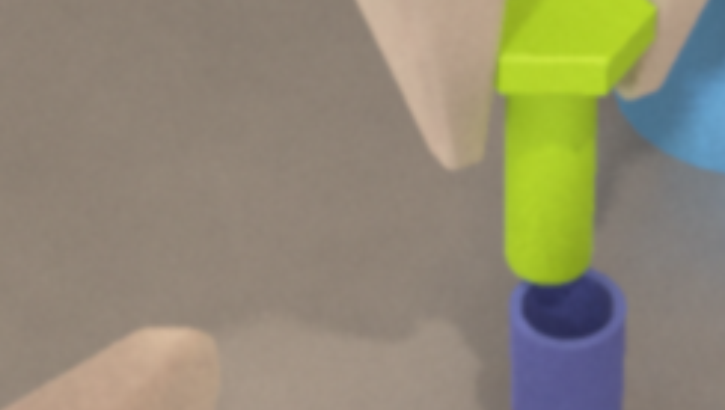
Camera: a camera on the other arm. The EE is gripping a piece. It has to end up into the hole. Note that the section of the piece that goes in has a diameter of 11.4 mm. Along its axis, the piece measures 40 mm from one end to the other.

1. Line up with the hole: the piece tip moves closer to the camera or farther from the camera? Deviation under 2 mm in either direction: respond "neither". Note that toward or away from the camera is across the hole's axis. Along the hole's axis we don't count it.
closer
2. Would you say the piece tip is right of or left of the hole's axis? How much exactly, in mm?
2 mm left
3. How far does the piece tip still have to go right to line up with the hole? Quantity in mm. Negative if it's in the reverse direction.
2
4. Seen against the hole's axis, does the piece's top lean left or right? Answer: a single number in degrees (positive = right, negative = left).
0.9
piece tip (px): (548, 254)
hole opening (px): (567, 306)
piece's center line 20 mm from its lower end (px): (550, 137)
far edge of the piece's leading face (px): (548, 225)
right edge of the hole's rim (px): (614, 306)
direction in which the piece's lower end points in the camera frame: [-0.07, 0.69, 0.72]
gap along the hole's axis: 2 mm
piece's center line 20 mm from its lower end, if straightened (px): (548, 138)
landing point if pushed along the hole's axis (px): (548, 263)
